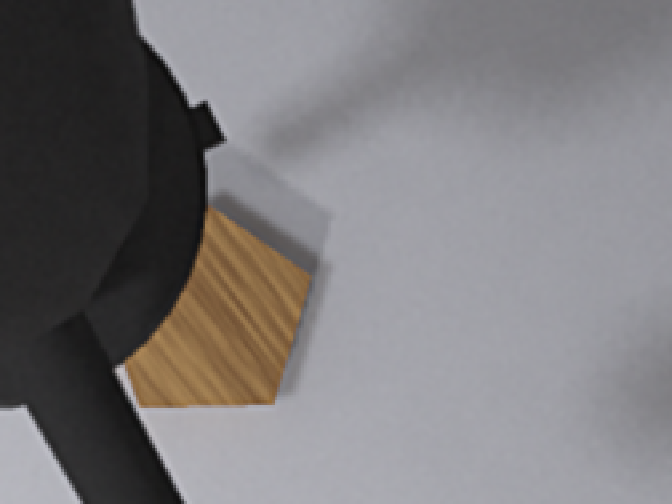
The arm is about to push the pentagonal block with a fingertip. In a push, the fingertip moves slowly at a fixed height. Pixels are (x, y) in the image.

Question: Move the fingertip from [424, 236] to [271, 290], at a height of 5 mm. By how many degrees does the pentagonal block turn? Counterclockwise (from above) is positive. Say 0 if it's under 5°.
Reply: 0
